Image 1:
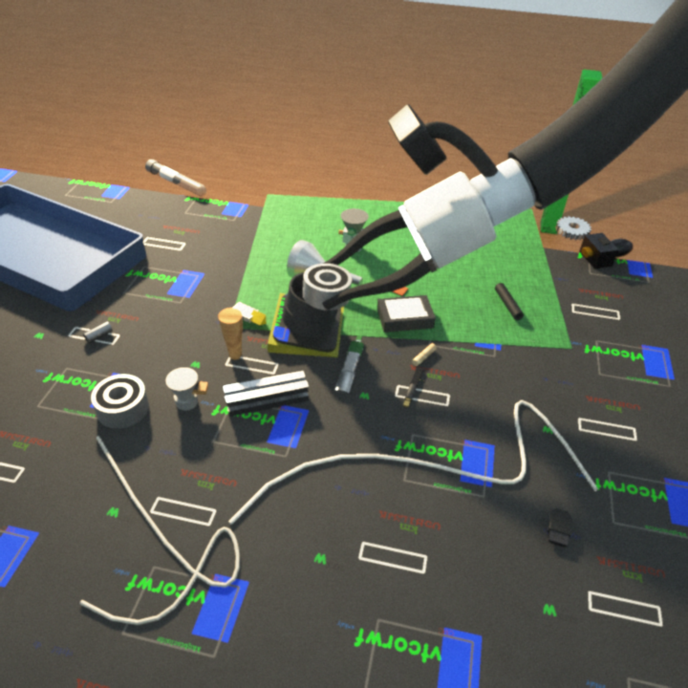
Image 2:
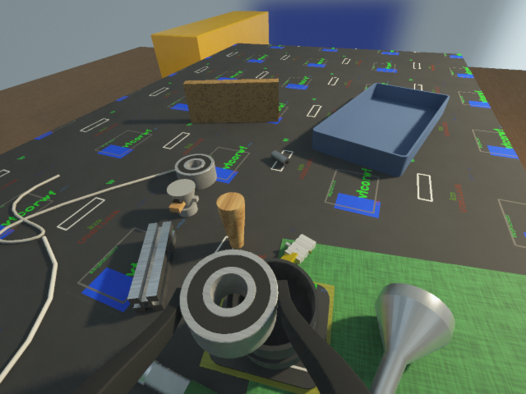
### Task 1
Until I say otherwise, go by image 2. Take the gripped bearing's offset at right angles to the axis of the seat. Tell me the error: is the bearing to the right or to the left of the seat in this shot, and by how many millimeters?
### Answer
To the left, 22 millimeters
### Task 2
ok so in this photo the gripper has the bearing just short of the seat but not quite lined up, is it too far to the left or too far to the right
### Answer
too far to the left
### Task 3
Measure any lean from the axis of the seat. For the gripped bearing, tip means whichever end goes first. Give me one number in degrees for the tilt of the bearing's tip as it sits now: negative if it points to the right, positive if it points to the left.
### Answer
+5°
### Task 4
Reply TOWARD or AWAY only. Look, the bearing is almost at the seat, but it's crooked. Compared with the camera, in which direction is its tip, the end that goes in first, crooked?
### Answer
TOWARD
